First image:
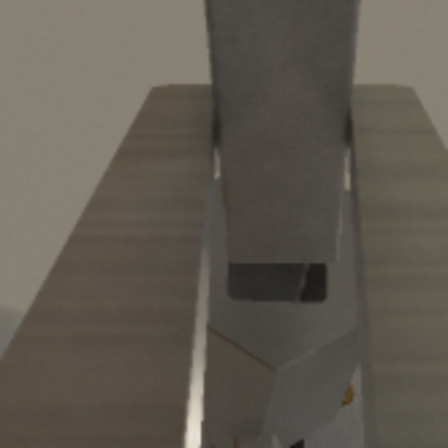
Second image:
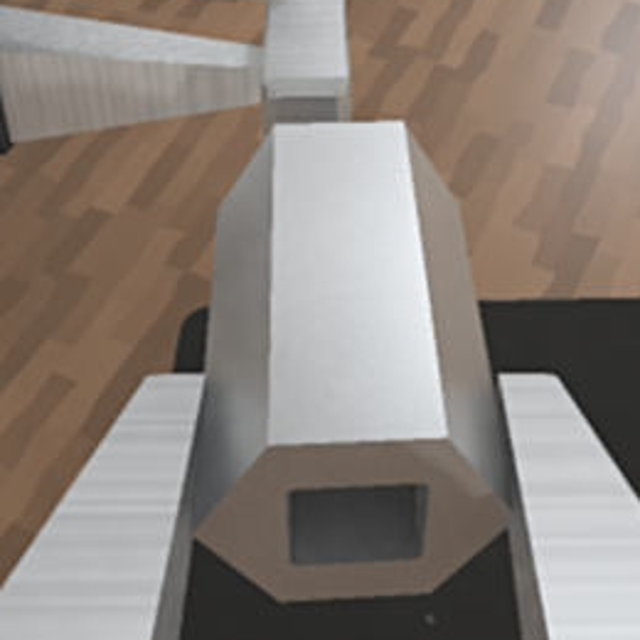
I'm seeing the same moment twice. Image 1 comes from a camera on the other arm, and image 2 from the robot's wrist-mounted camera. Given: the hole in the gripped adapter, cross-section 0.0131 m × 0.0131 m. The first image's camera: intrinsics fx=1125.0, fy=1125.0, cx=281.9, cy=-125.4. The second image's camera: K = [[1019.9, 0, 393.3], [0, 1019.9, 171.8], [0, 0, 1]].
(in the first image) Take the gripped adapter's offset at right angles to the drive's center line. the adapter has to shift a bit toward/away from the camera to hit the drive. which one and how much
toward, 4.1 mm
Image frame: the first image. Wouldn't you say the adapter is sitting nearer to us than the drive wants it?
No
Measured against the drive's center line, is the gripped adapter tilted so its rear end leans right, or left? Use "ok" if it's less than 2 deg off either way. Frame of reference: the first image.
left
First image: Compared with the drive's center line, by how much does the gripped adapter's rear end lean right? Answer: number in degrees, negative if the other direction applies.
-5
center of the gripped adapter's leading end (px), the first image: (277, 252)
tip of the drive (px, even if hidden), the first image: (282, 218)
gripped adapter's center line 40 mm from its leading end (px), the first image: (255, 355)
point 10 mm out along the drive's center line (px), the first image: (282, 254)
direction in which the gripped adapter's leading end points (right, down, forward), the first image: [0.09, -0.66, -0.74]
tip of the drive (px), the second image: (306, 122)
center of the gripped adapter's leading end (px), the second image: (339, 204)
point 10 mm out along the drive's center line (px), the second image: (306, 162)
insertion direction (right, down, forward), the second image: [-0.07, -0.57, 0.82]
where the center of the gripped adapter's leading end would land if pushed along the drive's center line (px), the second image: (335, 126)
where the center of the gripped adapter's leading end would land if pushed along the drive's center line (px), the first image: (276, 186)
